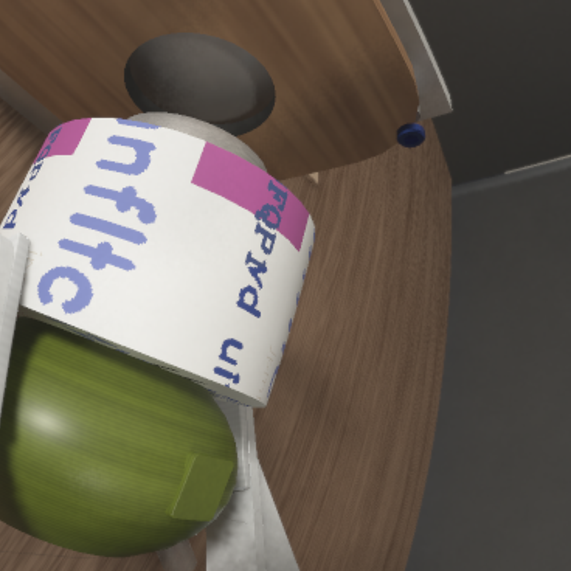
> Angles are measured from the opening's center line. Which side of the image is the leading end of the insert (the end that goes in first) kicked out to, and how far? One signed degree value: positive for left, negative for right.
-7°
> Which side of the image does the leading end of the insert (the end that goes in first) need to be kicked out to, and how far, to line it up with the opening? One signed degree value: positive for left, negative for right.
7°
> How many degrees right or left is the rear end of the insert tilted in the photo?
7° left.
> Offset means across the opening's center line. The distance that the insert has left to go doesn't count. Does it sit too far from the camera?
Yes.
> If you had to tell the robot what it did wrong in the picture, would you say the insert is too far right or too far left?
I'd say it's too far right.
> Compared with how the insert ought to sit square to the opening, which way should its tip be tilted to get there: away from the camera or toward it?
Away from the camera
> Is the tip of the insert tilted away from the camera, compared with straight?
No
